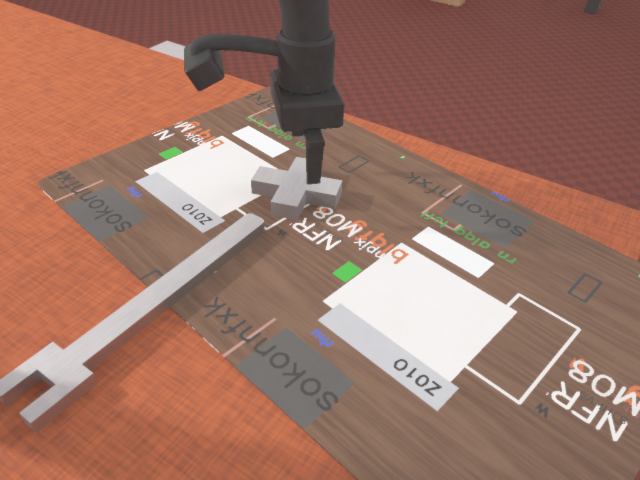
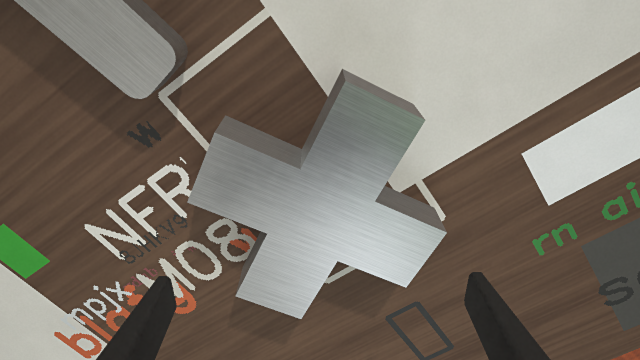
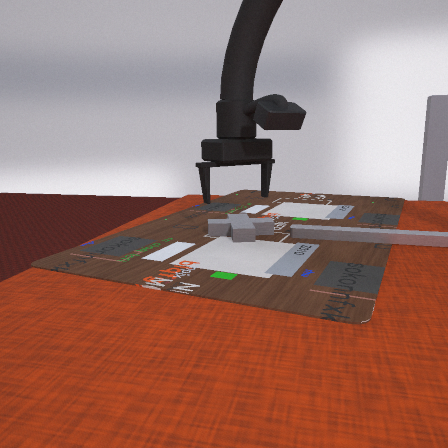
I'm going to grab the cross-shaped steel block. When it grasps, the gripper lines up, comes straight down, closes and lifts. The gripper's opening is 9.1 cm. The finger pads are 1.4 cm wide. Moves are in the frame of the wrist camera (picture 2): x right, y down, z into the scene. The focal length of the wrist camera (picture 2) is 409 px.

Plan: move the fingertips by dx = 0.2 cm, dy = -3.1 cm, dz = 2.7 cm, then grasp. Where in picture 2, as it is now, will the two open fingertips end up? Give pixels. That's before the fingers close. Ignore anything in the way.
(205, 189) and (446, 186)

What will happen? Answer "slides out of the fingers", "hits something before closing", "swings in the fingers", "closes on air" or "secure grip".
hits something before closing

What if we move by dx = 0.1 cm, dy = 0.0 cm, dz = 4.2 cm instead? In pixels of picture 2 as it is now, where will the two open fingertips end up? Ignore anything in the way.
(213, 264) and (433, 261)

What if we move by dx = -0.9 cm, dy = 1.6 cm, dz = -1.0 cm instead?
(128, 356) and (447, 351)

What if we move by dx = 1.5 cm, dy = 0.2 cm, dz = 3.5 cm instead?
(244, 273) and (473, 270)

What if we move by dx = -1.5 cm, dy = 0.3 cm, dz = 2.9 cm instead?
(161, 277) and (399, 274)
